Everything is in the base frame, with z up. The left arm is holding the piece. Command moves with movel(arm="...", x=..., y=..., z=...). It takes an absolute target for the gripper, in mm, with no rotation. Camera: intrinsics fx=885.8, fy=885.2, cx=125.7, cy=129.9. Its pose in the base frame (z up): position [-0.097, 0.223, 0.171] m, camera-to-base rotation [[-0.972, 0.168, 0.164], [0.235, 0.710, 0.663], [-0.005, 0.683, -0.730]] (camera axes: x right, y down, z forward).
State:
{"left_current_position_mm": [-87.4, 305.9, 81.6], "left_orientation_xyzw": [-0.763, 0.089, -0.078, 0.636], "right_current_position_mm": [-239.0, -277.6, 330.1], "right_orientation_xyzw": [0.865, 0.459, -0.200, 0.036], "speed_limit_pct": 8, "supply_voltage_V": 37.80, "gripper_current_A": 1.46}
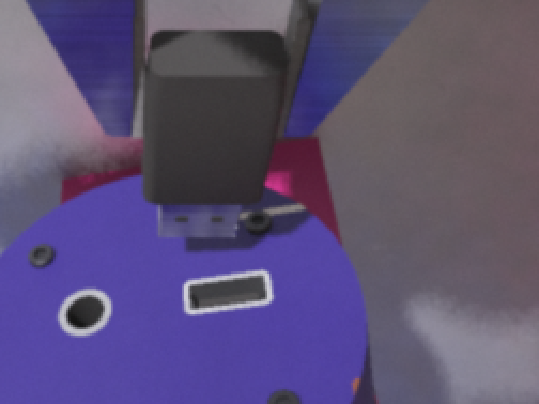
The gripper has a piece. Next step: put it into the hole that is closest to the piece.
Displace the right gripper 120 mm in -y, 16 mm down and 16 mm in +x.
movel(arm="right", x=-223.0, y=-397.6, z=314.1)
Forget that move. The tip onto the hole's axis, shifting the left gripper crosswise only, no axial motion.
movel(arm="left", x=-90.1, y=305.9, z=87.1)
